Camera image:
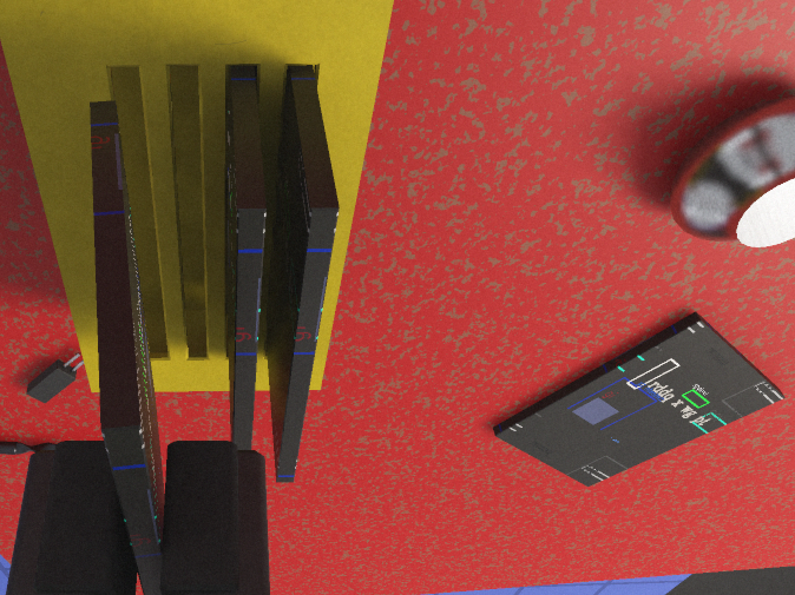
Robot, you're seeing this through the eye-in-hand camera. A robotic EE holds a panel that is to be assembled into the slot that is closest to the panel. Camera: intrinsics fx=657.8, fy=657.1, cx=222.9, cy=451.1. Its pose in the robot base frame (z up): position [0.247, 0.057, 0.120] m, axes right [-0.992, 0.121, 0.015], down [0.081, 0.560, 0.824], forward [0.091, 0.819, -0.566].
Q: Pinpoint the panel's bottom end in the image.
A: (129, 280)
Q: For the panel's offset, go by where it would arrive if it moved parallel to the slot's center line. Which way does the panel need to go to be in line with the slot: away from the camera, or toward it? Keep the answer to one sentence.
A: It needs to go away from the camera.
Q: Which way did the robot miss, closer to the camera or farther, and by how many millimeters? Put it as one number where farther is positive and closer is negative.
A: -1.5 mm
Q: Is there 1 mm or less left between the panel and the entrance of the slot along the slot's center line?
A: no
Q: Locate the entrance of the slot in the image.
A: (145, 244)
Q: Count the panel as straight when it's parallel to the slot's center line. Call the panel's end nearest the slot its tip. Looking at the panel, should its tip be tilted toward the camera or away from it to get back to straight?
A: toward
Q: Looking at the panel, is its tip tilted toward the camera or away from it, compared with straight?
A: away
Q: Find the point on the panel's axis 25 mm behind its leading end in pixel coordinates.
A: (138, 396)
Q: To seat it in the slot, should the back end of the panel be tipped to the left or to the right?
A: left
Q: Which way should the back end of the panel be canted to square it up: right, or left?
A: It should be canted left.
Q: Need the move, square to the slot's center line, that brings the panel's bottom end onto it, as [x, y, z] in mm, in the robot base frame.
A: [-1.5, 2.0, 0.0]
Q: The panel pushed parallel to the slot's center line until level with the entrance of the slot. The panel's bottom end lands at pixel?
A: (134, 236)
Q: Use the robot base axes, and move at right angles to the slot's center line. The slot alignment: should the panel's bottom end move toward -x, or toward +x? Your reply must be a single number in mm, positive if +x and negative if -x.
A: -1.5
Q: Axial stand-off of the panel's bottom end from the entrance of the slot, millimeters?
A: 11.7 mm
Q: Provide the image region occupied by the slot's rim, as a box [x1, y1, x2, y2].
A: [109, 67, 168, 359]
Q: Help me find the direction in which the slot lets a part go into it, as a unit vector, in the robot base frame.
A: [0.00, 0.00, -1.00]
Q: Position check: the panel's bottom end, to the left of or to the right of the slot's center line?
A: left
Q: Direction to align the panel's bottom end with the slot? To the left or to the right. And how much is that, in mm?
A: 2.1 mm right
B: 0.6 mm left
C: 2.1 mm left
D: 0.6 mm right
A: A
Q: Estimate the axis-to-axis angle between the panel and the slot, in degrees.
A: 7 deg
